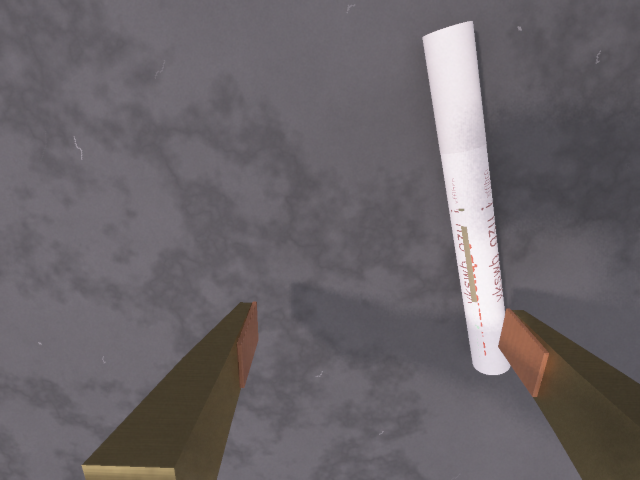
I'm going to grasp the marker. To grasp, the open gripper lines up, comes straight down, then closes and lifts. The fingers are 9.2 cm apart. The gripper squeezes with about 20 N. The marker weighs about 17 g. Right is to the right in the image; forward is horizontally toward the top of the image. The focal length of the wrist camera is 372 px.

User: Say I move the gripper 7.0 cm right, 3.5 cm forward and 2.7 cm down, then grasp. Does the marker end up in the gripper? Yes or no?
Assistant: Yes

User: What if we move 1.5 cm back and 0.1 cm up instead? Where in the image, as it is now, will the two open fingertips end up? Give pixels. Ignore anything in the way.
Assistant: (259, 355) and (495, 362)

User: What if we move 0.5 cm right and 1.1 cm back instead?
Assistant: (271, 346) and (509, 353)

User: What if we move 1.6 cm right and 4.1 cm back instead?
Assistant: (302, 406) and (523, 413)
